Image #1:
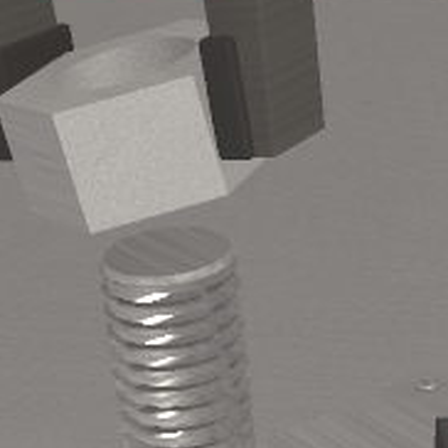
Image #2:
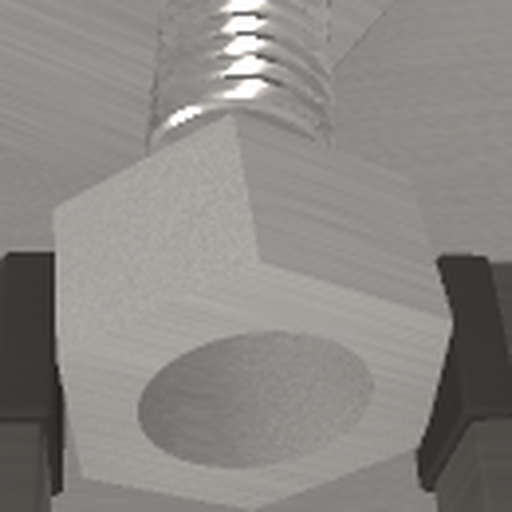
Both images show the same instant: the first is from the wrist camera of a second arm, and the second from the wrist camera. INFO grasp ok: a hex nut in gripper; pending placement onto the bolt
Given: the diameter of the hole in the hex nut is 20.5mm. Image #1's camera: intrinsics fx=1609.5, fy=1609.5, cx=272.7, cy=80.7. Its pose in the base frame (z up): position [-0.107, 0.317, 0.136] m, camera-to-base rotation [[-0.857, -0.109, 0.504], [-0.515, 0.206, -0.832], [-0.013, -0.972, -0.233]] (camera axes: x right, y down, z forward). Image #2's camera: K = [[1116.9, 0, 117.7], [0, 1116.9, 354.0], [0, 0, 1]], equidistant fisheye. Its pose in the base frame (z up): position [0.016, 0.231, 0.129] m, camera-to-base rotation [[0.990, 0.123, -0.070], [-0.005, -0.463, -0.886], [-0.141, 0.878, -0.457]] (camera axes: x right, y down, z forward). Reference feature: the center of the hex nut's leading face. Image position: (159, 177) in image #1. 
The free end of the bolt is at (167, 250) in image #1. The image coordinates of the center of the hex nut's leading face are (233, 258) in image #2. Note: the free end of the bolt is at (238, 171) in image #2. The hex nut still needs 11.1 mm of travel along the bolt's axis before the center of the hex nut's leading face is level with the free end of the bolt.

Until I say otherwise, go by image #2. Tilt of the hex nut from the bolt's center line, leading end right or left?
Left
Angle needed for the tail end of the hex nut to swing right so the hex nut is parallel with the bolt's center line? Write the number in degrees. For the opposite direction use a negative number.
-9
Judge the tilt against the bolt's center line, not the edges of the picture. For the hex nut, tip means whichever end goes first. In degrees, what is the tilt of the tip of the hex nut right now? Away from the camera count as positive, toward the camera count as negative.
+5°
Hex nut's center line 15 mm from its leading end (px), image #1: (128, 77)
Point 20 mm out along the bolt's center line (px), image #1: (151, 116)
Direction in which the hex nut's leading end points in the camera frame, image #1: [0.26, 0.93, 0.27]
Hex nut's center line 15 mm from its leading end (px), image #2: (253, 386)
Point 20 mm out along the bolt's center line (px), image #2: (229, 336)
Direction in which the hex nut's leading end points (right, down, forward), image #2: [-0.05, -0.79, 0.61]
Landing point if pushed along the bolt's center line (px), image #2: (238, 171)
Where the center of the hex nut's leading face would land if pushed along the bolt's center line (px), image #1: (167, 250)
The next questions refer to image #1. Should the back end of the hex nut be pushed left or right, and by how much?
Right, 10°
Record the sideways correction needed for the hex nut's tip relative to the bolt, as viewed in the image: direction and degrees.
Left, 10°
